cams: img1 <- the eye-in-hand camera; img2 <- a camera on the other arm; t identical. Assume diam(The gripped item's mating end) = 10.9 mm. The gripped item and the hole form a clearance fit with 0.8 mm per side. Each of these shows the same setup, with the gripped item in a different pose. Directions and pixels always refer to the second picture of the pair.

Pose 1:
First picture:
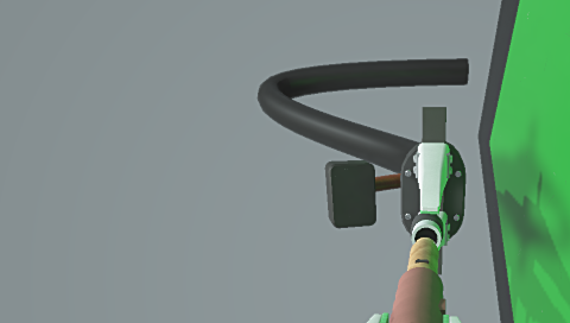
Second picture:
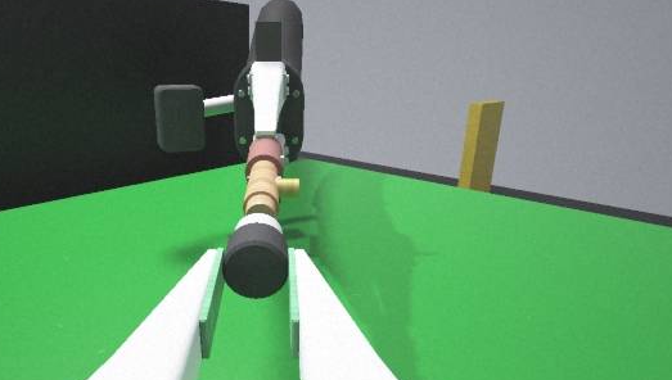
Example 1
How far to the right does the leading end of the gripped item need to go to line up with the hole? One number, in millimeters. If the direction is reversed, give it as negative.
0.0
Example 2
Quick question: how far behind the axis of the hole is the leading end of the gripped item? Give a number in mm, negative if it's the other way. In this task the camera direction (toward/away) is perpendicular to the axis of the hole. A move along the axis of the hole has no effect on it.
0.0
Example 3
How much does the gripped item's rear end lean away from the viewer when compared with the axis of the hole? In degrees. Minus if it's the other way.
0
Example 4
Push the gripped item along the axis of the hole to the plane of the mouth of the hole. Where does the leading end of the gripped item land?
(258, 235)
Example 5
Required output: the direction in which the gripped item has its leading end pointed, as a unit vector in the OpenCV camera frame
[0.00, 0.38, -0.93]

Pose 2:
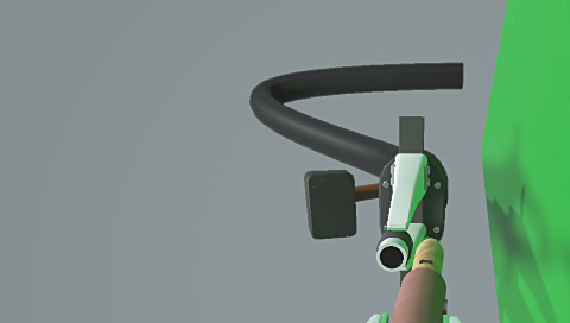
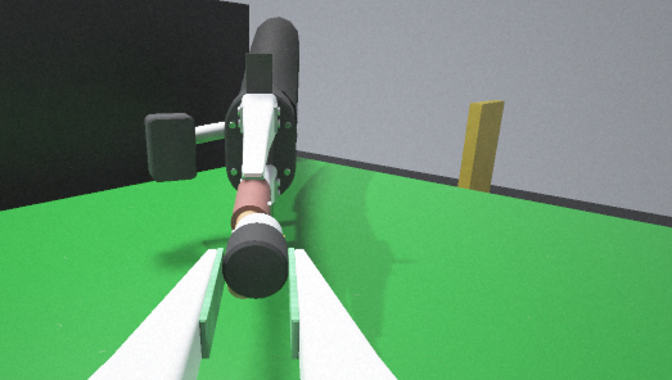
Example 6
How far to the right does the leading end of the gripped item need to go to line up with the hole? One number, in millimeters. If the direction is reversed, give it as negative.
+3.4
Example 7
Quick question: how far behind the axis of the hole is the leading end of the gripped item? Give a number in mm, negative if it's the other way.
+20.7
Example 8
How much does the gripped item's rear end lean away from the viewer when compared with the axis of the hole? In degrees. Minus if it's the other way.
-1
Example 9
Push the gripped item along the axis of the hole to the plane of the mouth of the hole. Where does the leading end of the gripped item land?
(242, 288)
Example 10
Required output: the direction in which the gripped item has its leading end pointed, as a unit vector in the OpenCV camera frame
[0.00, 0.40, -0.92]

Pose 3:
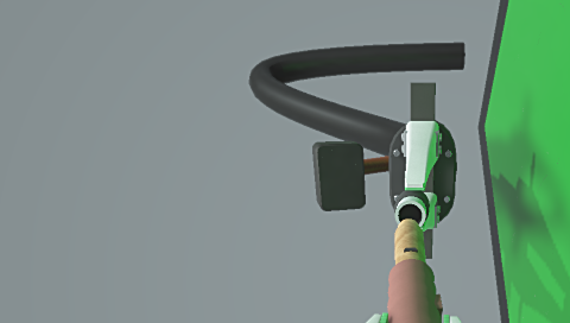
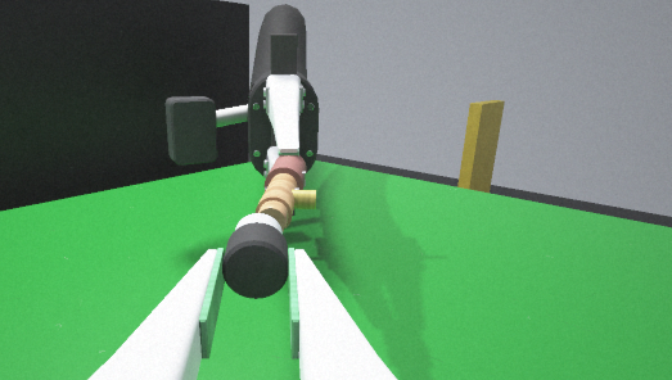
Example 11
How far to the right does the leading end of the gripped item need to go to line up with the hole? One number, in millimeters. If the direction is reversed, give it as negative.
-3.8
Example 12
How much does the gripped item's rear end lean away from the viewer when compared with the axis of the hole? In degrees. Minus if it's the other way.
+5
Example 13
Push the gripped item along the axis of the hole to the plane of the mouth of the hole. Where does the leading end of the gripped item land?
(270, 235)
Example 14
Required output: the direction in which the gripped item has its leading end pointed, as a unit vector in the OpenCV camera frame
[-0.10, 0.29, -0.95]
